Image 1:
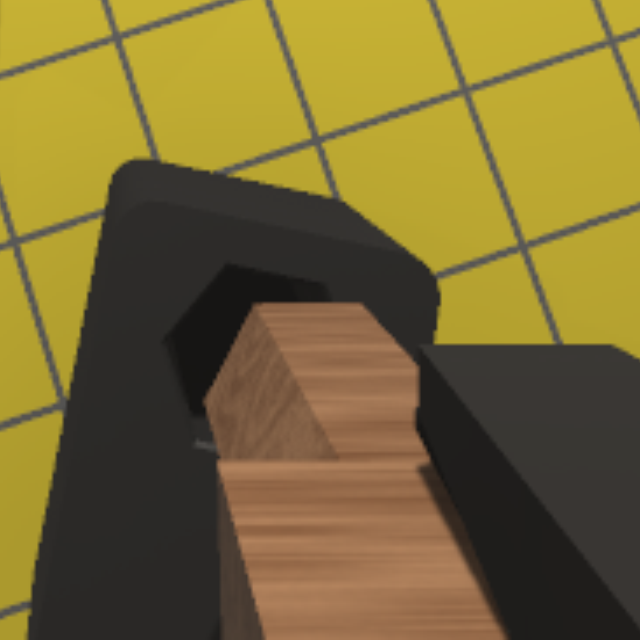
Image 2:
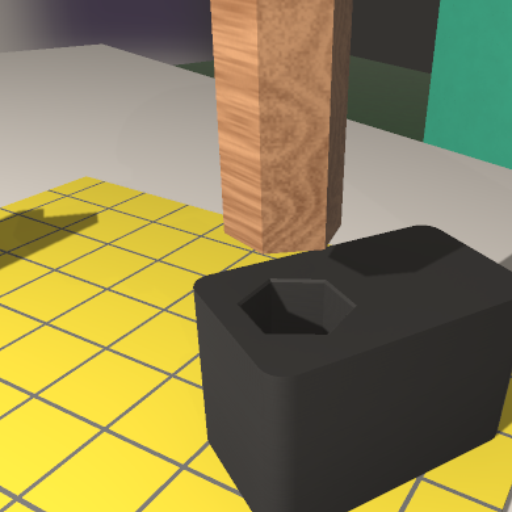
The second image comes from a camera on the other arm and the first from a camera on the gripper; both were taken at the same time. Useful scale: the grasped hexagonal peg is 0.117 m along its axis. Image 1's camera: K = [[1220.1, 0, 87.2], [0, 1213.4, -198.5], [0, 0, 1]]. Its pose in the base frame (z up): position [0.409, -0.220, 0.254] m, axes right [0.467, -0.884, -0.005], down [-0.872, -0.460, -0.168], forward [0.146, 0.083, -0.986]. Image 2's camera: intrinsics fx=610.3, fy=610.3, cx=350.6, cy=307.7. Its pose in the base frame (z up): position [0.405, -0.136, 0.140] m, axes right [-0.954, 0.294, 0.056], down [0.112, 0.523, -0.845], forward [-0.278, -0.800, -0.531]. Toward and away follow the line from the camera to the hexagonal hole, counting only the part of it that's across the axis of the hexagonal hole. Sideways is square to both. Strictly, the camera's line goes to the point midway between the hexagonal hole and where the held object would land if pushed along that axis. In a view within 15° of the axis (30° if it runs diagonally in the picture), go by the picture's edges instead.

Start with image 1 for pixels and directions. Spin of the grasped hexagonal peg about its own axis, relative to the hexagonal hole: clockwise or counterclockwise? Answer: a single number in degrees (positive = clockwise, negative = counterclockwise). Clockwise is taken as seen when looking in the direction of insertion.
-12
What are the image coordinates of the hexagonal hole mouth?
(260, 364)
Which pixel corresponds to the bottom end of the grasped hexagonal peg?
(311, 400)
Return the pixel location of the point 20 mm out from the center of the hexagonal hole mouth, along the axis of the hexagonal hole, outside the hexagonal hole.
(280, 406)
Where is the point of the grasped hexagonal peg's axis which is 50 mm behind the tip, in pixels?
(403, 565)
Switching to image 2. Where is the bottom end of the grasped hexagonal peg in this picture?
(284, 228)
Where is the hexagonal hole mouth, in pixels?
(297, 304)
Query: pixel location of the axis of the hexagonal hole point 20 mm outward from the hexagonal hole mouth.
(297, 235)
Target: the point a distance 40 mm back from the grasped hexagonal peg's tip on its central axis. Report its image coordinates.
(283, 55)
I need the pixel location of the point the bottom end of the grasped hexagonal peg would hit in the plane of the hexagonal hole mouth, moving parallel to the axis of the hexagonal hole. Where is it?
(284, 299)
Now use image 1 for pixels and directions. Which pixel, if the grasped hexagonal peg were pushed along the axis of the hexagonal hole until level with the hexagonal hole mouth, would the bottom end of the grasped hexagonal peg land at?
(287, 357)
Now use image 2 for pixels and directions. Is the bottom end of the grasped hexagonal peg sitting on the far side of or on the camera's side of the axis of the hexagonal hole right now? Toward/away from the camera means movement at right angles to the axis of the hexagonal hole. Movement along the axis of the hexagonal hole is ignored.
far side
